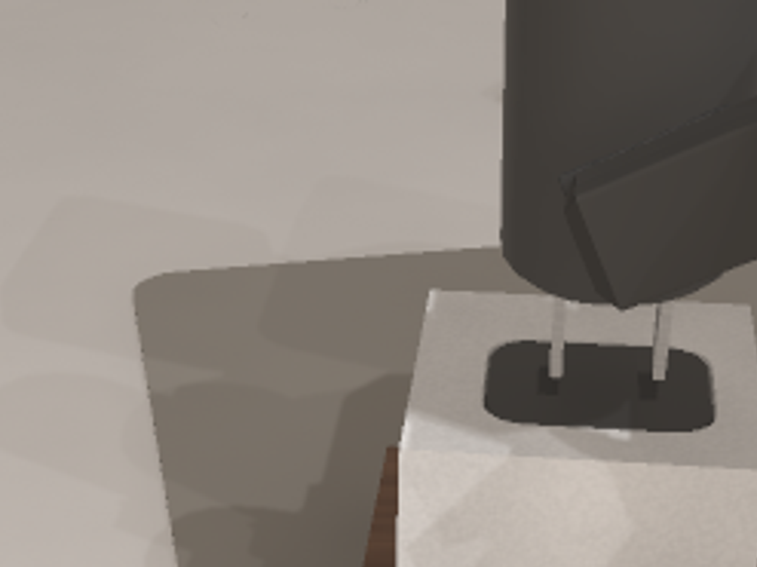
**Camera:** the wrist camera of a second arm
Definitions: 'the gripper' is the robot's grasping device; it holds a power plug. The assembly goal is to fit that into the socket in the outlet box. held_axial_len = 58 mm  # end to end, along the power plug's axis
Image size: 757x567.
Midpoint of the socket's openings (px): (598, 383)
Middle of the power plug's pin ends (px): (606, 365)
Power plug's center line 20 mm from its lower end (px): (619, 226)
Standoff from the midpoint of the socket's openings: 2.5 mm
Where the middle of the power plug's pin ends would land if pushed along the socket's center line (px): (604, 383)
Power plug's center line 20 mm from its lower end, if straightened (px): (624, 210)
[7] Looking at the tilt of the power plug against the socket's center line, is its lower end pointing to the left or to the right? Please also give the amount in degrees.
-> 1.3° right
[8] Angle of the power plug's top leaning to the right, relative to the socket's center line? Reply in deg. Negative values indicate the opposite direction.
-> -1.3
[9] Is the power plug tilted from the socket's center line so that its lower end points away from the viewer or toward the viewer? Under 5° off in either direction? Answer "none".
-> Away
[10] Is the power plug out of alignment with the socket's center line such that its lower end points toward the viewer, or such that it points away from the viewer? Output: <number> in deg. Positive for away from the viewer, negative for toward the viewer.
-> 11.0
